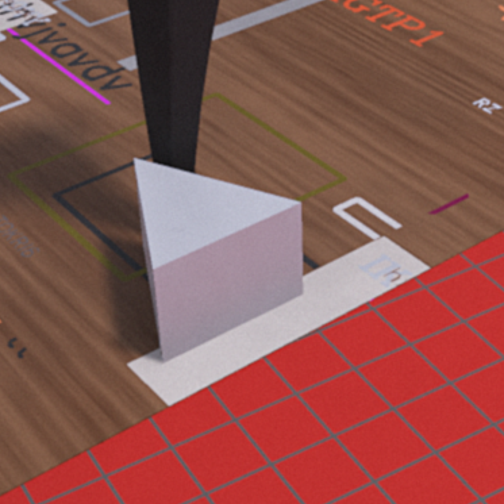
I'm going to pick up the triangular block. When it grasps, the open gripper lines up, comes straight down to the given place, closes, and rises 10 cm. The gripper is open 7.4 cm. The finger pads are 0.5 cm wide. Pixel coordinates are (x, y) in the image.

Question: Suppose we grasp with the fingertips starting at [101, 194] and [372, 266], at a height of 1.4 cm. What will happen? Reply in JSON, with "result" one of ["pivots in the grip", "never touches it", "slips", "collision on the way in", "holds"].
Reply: {"result": "holds"}
